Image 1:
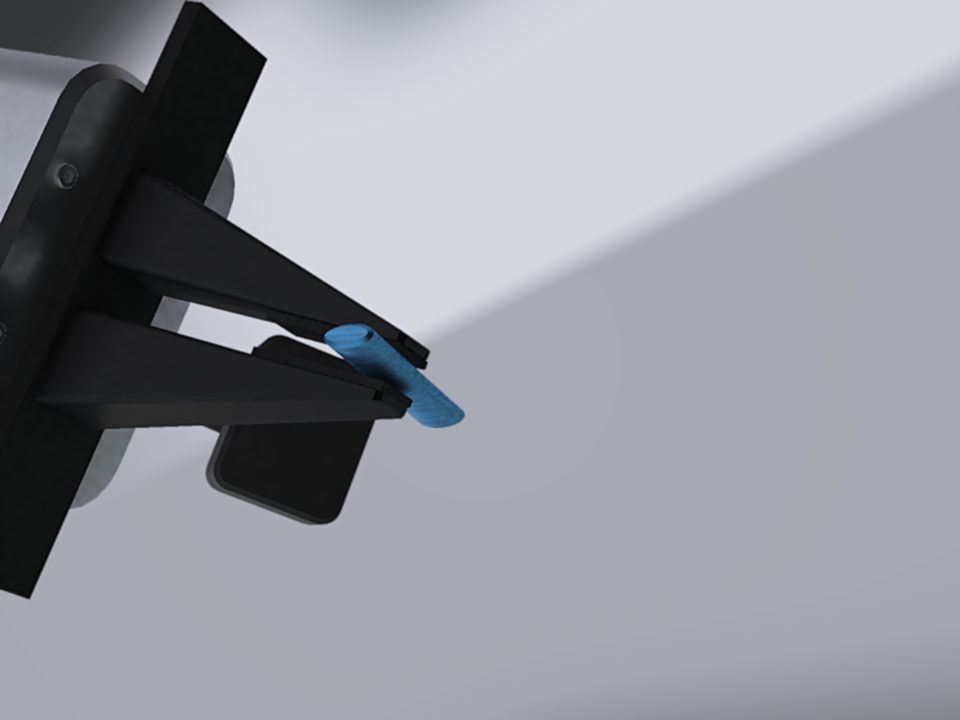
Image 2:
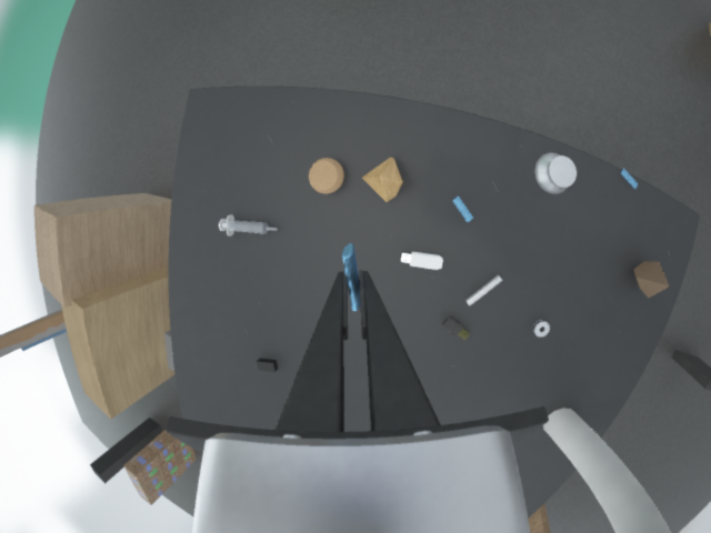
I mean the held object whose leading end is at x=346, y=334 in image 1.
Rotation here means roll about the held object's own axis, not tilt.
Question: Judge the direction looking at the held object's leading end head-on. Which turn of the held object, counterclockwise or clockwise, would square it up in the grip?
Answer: Clockwise

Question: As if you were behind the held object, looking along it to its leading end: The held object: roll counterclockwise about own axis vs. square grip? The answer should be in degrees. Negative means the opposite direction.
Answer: -15

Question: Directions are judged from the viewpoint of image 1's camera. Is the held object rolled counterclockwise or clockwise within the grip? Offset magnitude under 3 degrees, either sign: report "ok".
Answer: Counterclockwise

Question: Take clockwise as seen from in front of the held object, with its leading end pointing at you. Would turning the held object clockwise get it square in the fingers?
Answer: Yes
